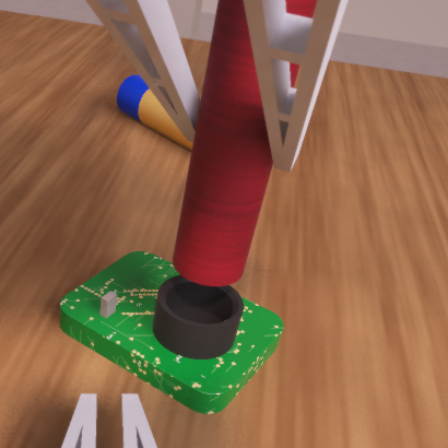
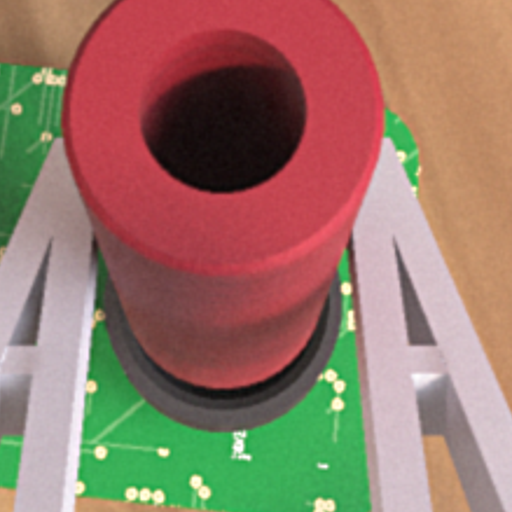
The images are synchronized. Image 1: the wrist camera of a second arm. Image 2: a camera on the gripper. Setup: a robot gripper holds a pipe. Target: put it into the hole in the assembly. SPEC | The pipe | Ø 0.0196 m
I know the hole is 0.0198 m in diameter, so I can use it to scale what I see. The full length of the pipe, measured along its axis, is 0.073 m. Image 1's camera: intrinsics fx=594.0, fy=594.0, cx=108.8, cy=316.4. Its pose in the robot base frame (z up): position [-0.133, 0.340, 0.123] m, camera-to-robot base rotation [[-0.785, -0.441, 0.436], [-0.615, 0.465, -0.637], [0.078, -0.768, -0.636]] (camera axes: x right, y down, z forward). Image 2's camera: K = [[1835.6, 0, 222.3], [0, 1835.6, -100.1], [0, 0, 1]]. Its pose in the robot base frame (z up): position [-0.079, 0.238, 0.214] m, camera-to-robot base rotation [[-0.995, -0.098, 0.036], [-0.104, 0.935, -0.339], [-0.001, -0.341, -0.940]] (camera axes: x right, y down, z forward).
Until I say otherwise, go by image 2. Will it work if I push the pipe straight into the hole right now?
Yes. It's lined up and straight, so guide it straight in.
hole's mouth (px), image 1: (200, 299)
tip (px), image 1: (207, 264)
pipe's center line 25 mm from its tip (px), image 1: (226, 182)
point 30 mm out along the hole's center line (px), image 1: (221, 206)
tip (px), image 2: (222, 284)
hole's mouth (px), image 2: (223, 300)
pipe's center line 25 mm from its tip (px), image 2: (222, 242)
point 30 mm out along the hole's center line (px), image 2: (223, 255)
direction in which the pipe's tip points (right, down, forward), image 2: [0.00, 0.34, 0.94]
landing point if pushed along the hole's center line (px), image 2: (222, 301)
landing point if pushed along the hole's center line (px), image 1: (200, 299)
